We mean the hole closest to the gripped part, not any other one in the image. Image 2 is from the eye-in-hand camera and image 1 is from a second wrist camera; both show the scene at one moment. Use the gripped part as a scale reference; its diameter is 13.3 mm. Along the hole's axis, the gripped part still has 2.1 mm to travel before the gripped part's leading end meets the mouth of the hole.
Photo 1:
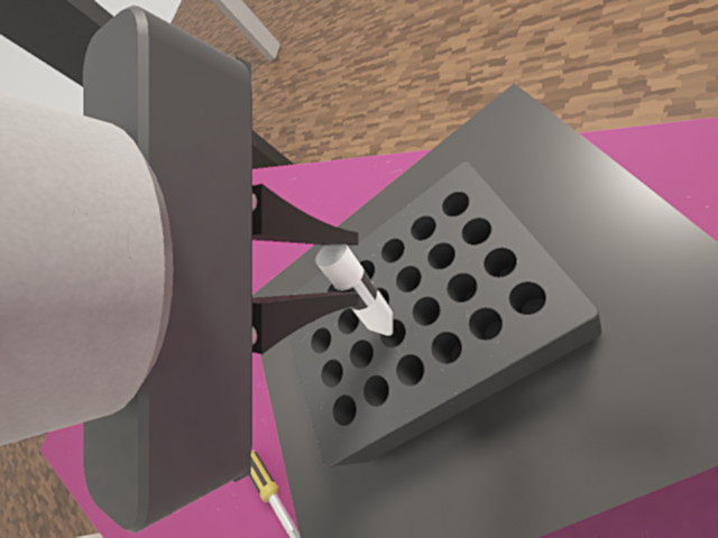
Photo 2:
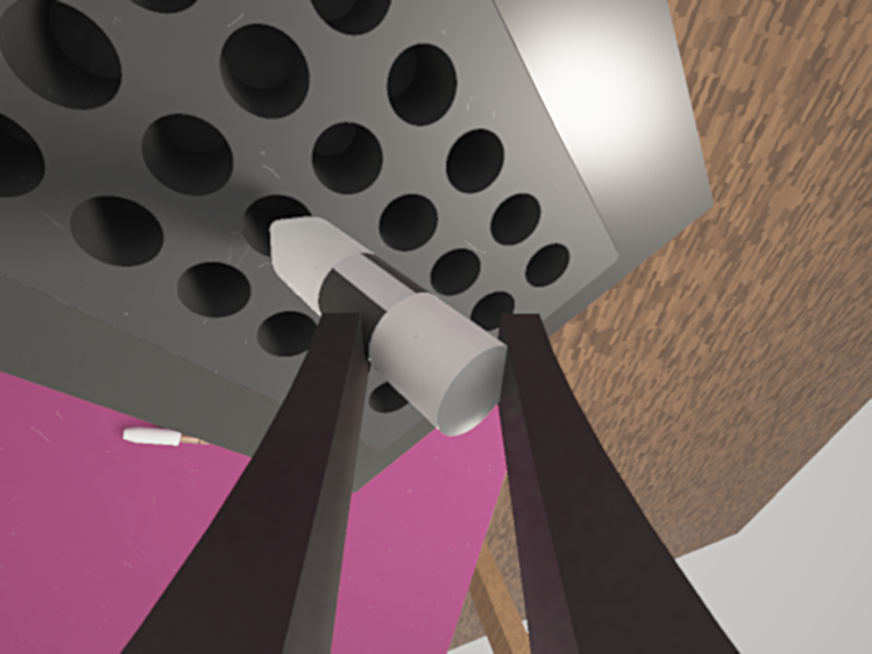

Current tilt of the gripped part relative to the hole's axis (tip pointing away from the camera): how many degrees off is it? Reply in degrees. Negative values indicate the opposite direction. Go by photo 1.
-5
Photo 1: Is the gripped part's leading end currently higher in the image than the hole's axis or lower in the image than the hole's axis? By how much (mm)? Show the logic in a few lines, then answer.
Tip at [389, 332], hole at [392, 333]
Gap along the axis ≈ 2.1 mm
Pushed straight in, it lands at [391, 333]
Its miss has a component of 0.7 px down in the image
Scale that way ≈ 2.11 px/mm
Offset = 0.7 / 2.11 = 0.3 mm
So: 0.3 mm lower
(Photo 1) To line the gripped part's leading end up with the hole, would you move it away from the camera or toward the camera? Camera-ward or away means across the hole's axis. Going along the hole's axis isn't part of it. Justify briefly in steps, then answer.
Photo 1: tip at [389, 332], hole at [392, 333]
Photo 2: tip at [278, 228], hole at [279, 227]
Let g be the gap along the axis, d the offset away from photo 1's camera, and s the offset downward in photo 1
s ≈ 0.3 mm
In photo 1 it looks 1.8 mm out along the axis: 0.51 g + 0.86 d = 1.8
In photo 2 it looks 0.2 mm out along the axis: 0.43 g - 0.88 d - 0.21 s = 0.2
Solving: g = 2.2 mm, d = 0.8 mm
So: toward
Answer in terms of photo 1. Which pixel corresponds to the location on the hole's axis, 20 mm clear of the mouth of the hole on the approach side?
[371, 323]
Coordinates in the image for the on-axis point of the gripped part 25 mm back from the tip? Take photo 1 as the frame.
[366, 301]
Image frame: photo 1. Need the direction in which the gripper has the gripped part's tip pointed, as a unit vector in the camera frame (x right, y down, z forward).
[0.44, 0.64, 0.63]
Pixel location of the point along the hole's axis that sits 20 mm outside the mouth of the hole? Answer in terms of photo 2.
[290, 279]
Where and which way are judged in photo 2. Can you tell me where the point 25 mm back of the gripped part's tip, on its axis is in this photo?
[345, 283]
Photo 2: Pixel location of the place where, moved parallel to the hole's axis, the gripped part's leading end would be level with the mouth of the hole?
[277, 224]
